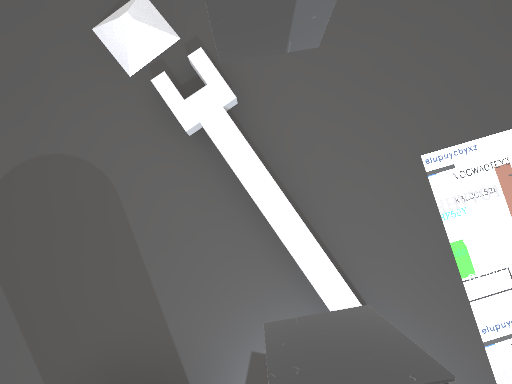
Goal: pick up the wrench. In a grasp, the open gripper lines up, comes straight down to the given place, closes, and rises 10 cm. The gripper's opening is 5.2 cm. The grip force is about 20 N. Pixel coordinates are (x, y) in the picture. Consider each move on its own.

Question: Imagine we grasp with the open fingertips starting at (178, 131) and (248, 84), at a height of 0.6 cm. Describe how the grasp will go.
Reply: It's held firmly, and lifts cleanly.

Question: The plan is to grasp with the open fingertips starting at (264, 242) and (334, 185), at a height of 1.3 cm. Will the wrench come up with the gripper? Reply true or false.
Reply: false

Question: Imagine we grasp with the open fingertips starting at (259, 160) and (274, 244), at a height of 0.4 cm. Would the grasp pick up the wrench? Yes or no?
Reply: No

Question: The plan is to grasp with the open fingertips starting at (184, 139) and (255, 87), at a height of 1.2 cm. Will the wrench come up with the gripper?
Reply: No.
